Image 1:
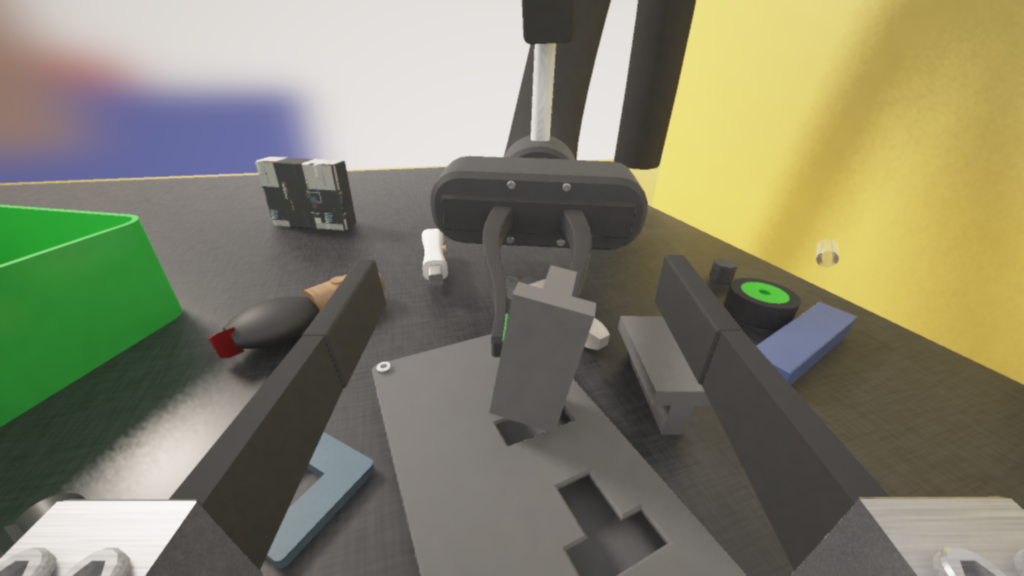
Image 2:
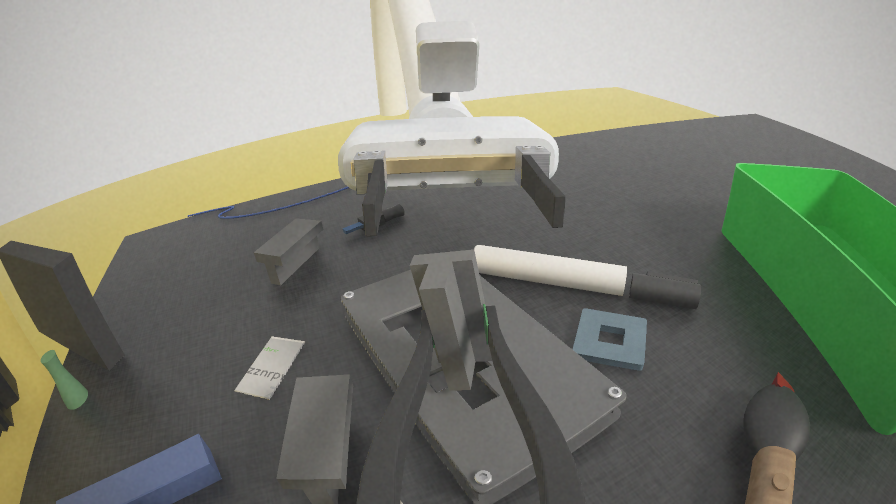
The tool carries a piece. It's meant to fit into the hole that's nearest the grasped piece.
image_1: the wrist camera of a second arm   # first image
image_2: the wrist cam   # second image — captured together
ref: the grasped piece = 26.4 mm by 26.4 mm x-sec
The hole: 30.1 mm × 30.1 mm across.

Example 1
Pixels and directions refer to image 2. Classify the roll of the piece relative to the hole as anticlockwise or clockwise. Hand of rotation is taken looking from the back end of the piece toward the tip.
Clockwise
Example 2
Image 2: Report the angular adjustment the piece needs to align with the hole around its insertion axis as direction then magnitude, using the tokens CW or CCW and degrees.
CCW 40.1
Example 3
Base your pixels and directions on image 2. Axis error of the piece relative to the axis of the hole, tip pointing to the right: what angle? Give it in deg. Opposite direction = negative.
+8.0
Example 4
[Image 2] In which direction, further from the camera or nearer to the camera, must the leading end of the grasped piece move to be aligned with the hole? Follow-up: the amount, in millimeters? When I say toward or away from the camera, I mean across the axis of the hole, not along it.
2 mm nearer
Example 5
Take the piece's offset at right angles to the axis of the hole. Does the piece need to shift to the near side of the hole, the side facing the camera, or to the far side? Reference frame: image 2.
near
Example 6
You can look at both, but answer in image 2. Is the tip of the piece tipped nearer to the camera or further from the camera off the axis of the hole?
Nearer
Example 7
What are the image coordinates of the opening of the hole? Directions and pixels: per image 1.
x=524, y=405
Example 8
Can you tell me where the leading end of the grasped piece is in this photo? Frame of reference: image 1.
x=528, y=398
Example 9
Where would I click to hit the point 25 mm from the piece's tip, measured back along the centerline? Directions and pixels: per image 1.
x=540, y=354
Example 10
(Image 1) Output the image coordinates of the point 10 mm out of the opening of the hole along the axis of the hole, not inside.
x=525, y=388
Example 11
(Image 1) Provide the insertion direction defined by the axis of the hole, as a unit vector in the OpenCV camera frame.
[-0.03, 0.87, 0.49]
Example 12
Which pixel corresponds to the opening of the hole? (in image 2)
x=467, y=381
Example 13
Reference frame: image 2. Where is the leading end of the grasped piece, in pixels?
x=463, y=369
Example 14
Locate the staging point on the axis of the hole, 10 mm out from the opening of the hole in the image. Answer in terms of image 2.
x=466, y=367
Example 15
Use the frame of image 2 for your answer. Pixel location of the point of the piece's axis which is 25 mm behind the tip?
x=453, y=329
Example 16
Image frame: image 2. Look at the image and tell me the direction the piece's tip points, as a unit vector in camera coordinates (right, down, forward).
[0.20, 0.86, 0.48]
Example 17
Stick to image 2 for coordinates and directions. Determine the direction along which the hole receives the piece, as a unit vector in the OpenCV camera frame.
[0.06, 0.86, 0.51]
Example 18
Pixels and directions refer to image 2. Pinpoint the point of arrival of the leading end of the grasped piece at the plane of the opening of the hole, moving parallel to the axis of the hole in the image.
x=464, y=378
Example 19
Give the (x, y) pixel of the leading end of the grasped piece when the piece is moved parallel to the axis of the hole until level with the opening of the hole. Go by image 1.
x=527, y=409
